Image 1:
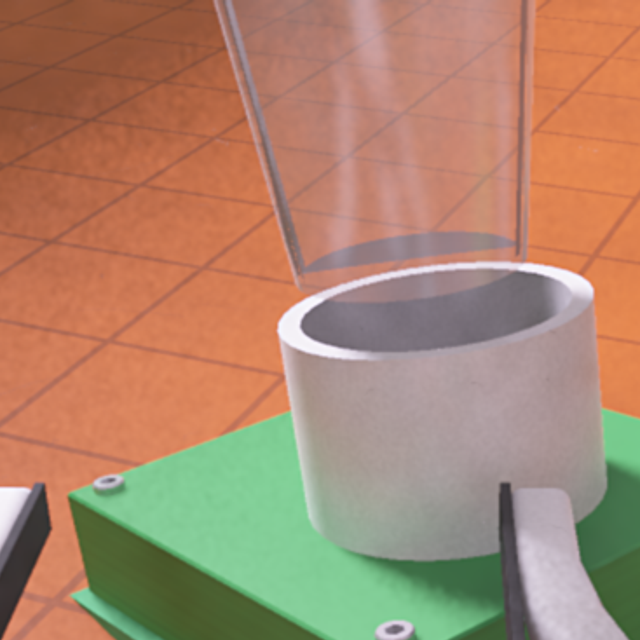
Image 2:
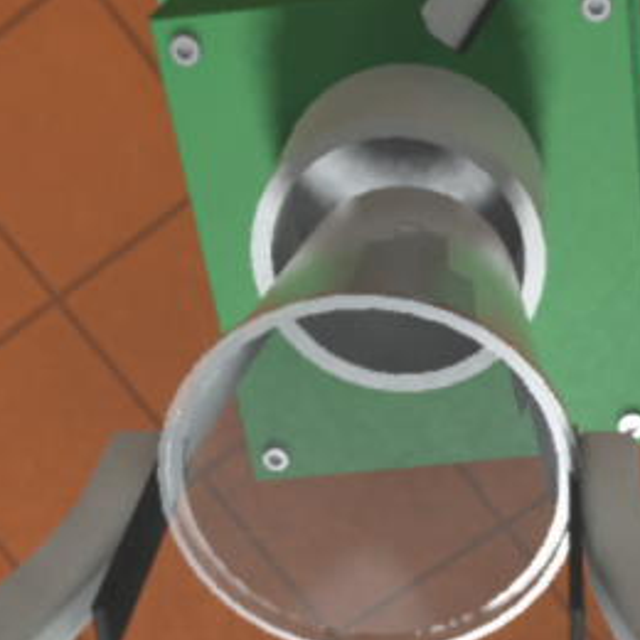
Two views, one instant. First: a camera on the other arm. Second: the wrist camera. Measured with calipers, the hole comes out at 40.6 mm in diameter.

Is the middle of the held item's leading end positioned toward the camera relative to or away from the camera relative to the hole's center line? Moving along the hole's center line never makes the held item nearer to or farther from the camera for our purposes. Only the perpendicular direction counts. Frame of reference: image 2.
away
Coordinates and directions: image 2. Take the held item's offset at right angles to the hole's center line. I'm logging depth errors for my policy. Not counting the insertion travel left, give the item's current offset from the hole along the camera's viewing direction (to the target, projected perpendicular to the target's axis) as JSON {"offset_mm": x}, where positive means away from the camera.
{"offset_mm": 2}
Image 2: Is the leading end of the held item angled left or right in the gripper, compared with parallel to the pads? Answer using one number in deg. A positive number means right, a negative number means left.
0
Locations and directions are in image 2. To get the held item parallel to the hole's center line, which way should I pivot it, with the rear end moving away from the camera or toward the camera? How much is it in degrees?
0°
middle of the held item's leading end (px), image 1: [411, 267]
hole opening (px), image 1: [435, 306]
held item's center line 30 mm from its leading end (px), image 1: [385, 56]
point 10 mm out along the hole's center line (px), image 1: [427, 240]
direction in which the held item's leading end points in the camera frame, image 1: [0.12, 0.90, 0.41]
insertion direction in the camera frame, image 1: [0.11, 0.91, 0.41]
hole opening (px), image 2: [398, 260]
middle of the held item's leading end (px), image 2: [407, 290]
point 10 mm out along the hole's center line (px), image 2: [393, 285]
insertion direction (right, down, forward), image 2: [0.00, -0.49, 0.87]
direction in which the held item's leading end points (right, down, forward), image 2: [-0.01, -0.49, 0.87]
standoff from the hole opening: 6 mm
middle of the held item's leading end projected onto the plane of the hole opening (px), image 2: [410, 275]
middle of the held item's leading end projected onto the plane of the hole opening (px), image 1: [416, 306]
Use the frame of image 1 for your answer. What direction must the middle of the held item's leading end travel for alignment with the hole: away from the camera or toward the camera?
toward
